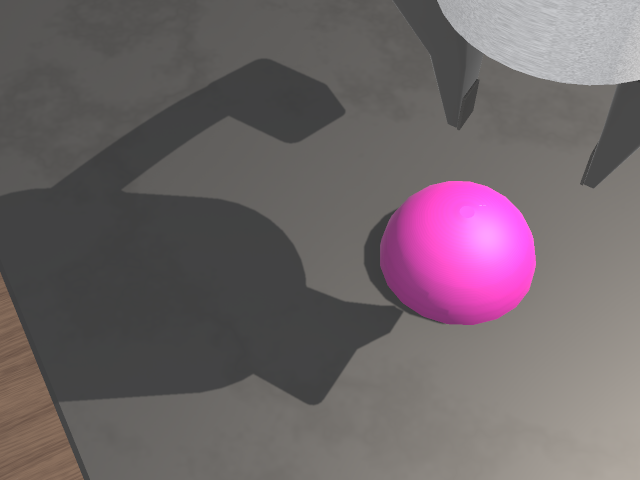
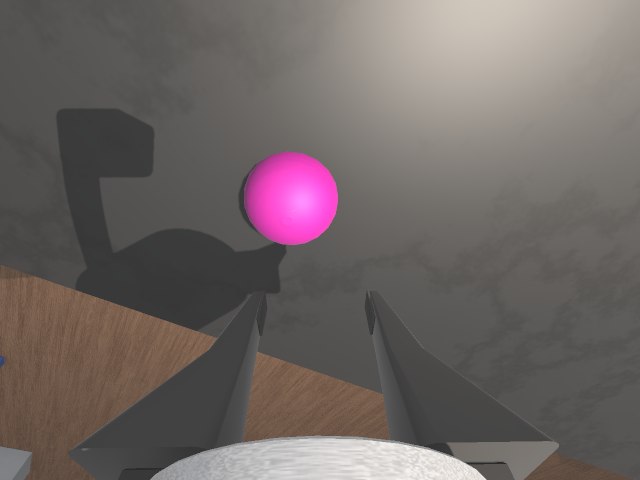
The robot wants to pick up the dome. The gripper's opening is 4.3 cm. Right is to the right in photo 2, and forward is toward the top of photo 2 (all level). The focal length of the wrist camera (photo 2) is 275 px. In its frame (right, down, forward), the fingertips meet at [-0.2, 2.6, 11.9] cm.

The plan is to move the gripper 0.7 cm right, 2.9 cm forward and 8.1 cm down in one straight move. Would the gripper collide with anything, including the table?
Yes.

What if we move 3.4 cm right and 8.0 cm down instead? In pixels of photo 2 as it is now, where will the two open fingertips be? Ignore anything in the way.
[334, 213] and [397, 213]

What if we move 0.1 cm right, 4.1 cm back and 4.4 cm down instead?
[283, 295] and [350, 295]
